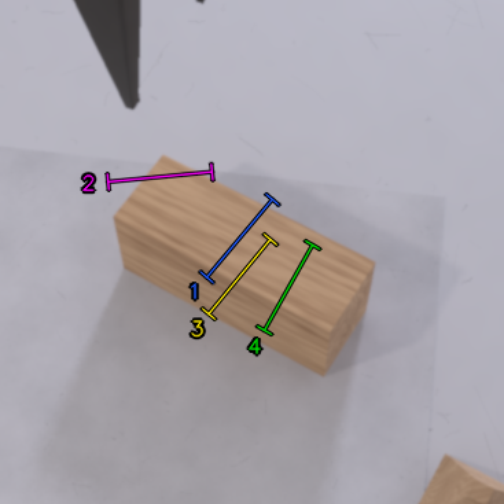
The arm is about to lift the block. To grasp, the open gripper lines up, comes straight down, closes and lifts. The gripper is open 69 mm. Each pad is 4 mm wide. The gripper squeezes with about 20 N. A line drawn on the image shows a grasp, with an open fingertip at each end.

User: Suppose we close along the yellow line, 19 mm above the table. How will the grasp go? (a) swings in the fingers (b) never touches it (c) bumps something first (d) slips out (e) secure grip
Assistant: e
